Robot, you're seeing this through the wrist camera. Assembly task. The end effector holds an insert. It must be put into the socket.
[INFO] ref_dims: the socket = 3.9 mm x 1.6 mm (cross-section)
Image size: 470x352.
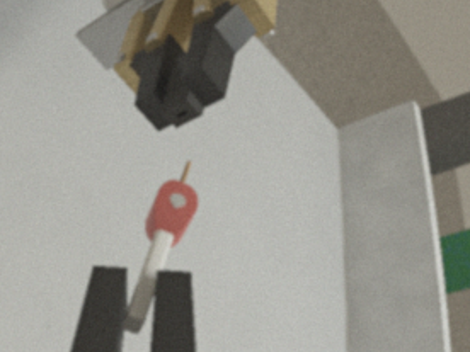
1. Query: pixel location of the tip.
[188, 164]
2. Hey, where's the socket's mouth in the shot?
[181, 114]
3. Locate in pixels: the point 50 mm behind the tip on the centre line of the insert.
[135, 316]
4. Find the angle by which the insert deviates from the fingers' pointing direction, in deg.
12 deg
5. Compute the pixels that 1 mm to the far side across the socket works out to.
2.6
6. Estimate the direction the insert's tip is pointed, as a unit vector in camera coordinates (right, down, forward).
[0.23, -0.81, 0.54]
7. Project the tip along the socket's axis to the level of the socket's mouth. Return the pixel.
[198, 104]
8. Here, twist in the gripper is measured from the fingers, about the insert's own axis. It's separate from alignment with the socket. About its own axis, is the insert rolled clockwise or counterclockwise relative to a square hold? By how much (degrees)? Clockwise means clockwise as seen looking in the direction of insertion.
Hard to tell from this view: somewhere between 25 deg clockwise and 17 deg counterclockwise. A closer look or another angle would help.
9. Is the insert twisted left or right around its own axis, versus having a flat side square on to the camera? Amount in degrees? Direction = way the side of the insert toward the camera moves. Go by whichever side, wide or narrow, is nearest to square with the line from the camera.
Unclear from this view: probably between 28 deg left and 14 deg right. I'd look again from closer, or from another side.
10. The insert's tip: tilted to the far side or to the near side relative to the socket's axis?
near side
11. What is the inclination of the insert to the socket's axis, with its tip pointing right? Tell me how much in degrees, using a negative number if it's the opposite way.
7
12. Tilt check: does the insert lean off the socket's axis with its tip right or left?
right
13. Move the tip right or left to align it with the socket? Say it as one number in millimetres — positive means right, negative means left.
-4.5
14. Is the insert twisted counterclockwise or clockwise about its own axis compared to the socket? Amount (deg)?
Unclear from this view: somewhere between 10 deg counterclockwise and 52 deg counterclockwise. A closer look or another angle would help.
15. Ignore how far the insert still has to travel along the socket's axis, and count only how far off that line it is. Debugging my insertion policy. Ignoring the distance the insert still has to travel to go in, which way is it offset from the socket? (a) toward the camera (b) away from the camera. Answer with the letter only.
a
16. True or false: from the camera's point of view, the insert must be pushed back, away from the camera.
True
